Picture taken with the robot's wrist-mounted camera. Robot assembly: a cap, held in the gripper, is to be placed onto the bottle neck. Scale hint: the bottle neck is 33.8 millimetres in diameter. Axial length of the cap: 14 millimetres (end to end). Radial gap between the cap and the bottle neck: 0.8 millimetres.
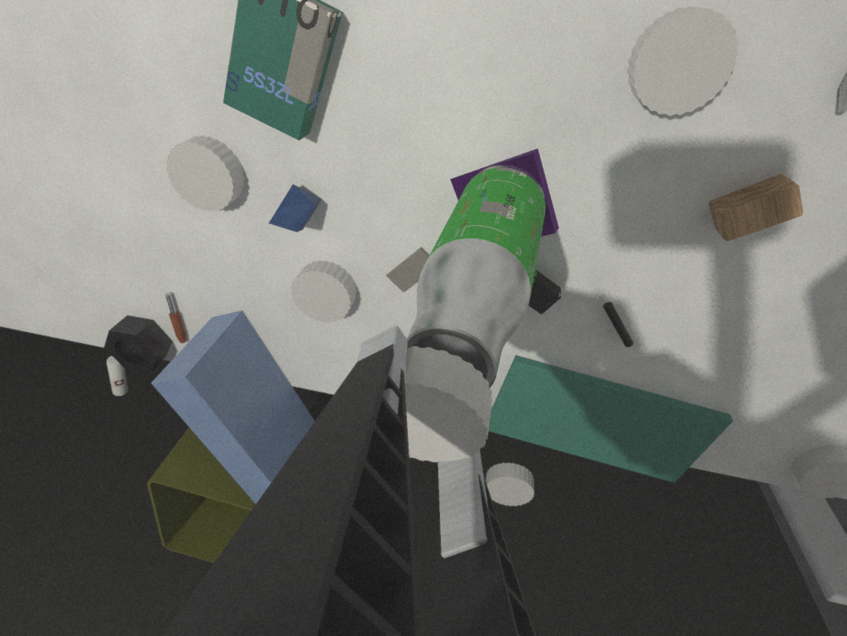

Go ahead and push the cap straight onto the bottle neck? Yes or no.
No. Swing the cap's tail end 5° to the left and 4° nearer to the camera, pivoting on its leading end. Shift the cap 3.0 mm to the right. Then guide it straight on.
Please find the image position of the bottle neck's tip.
[447, 365]
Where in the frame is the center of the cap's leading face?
[429, 390]
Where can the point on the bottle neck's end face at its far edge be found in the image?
[436, 394]
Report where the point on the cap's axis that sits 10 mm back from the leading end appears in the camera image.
[422, 415]
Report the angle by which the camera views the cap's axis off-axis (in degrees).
53
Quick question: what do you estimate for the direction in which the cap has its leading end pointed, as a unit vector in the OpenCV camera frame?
[0.21, -0.68, 0.71]
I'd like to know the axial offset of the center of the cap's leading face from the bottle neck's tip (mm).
13.1
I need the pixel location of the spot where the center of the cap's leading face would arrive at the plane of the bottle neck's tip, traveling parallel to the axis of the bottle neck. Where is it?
[439, 362]
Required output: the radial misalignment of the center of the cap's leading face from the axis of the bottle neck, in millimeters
3.0
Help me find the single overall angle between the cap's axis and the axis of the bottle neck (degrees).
7
